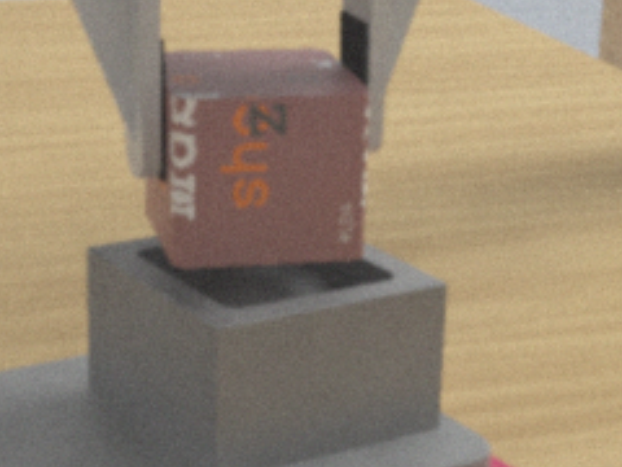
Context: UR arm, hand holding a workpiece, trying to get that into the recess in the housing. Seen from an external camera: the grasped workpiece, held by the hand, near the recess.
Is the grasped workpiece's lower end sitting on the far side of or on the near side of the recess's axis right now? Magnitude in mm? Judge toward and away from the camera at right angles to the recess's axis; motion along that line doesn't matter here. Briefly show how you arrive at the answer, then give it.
Lower end at [251, 233], recess at [264, 264]
Gap along the axis ≈ 5.5 mm
Pushed straight in, it lands at [251, 258]
Its miss has a component of 5.8 px to the far side
Scale that way ≈ 1.53 px/mm
Offset = 5.8 / 1.53 = 3.8 mm
Answer: Far side, 3.8 mm

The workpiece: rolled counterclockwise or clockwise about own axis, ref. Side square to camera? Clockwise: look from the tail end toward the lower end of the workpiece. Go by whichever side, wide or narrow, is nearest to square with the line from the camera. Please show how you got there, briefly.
Across its lower end, its midline runs from [157, 237] to [342, 229]
Square to the camera, that would run from [156, 231] to [345, 235]
So it's rolled about 12° counterclockwise
Answer: Counterclockwise

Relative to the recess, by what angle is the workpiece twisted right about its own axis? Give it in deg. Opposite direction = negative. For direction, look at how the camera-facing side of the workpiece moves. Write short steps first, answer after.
Across its lower end, its midline runs from [157, 237] to [342, 229]
Matched to the recess, that would run from [168, 247] to [330, 220]
So it's rolled about 19° left
Answer: -19

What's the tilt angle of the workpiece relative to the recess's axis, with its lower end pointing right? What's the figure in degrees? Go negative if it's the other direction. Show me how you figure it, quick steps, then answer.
Lower end at [251, 233]
30 mm back along its center line: [254, 95]
If it were straight, that would be at [254, 95]
The difference has a component of 0.0 px right
At about 4.86 px/mm, that's 0.0 / 4.86 = 0.0 mm
Its tail end leans asin(0.0 / 30) = 0° that way
Answer: 0

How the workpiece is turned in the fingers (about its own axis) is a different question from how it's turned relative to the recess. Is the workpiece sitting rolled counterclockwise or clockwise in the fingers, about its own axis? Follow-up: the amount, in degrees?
Clockwise, 8 degrees

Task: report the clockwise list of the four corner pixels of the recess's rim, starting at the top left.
[129, 250], [295, 223], [402, 278], [229, 310]

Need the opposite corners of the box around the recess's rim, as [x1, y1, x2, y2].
[129, 223, 402, 310]

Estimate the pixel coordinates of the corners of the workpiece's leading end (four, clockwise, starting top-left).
[142, 209], [320, 201], [367, 259], [174, 269]

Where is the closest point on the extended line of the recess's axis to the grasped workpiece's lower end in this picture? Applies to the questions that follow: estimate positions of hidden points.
[265, 239]

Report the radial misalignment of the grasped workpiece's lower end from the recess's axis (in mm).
4.8 mm
